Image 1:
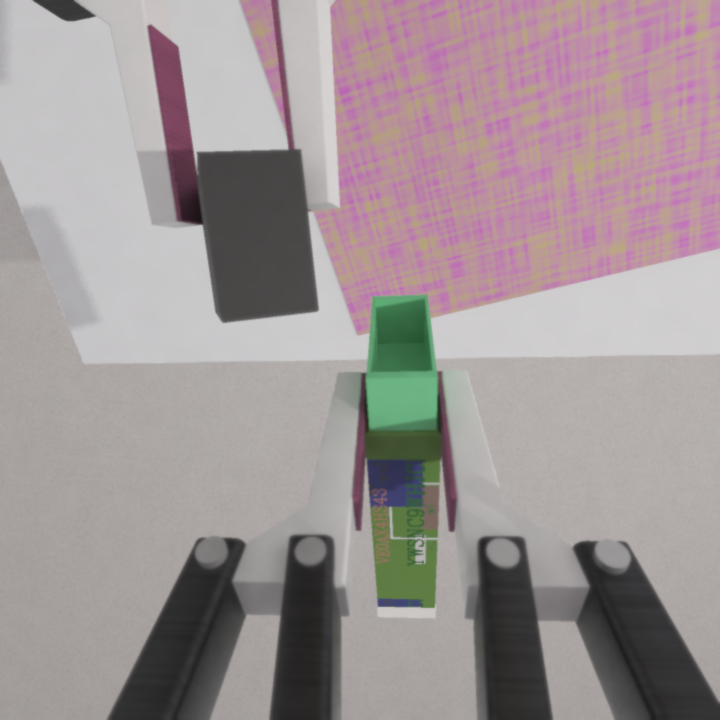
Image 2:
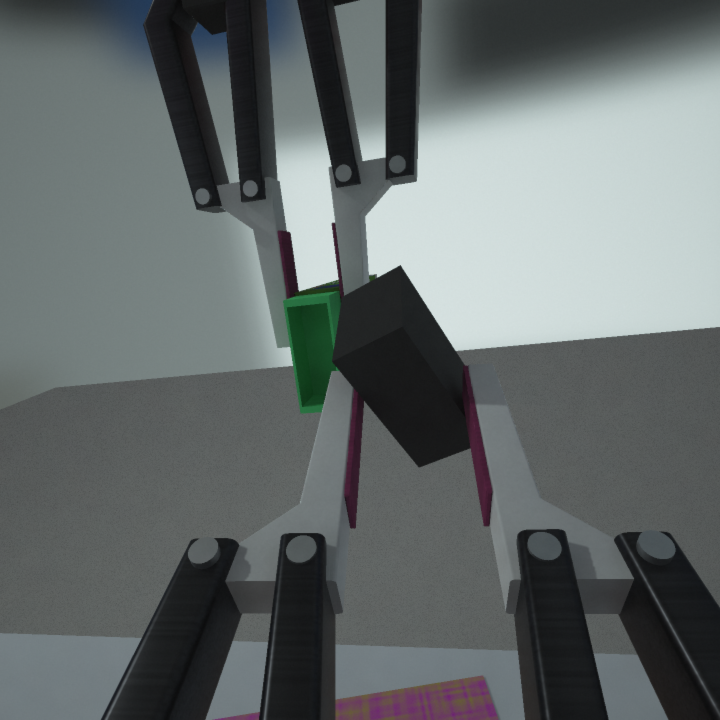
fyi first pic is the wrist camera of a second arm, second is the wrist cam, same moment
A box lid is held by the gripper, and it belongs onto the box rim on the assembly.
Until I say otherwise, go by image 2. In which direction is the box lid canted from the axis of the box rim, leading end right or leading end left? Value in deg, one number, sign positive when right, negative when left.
-6.7
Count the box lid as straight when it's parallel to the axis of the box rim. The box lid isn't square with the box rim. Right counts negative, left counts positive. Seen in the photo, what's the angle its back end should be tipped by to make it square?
6.7°
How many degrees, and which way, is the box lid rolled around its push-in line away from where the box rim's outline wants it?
22.6° counterclockwise.
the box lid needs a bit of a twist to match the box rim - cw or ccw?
cw
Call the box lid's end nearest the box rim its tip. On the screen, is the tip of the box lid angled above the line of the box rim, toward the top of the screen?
Yes
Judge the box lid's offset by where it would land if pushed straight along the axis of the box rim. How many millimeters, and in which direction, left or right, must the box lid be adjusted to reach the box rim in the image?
28 mm, left
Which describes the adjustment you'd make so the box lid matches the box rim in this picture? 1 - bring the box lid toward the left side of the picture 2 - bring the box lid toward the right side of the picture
1
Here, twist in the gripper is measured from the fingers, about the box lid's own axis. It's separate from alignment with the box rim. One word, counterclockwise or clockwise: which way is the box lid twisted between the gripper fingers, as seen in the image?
counterclockwise
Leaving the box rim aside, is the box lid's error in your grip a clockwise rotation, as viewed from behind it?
No
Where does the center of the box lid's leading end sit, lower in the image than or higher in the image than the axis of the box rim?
Higher
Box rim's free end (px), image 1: (400, 331)
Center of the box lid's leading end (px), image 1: (259, 312)
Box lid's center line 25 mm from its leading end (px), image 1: (243, 184)
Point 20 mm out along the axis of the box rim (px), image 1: (398, 243)
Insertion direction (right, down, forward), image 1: [0.06, 0.82, 0.56]
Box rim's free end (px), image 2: (314, 356)
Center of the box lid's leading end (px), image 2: (408, 335)
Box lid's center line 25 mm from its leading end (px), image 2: (411, 399)
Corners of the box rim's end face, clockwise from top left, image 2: (282, 300), (328, 295), (344, 410), (300, 413)
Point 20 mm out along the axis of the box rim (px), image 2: (292, 373)
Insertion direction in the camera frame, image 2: [0.18, -0.22, 0.96]
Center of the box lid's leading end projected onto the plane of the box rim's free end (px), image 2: (411, 330)
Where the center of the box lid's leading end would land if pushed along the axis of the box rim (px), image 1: (266, 346)
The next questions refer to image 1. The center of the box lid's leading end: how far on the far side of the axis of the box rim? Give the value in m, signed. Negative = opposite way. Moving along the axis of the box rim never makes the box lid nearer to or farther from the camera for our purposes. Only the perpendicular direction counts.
0.000
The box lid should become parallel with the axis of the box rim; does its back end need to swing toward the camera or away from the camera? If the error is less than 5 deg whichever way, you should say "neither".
Toward
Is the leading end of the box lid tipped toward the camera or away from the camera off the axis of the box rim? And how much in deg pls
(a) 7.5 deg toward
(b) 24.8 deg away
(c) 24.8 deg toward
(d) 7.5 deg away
c
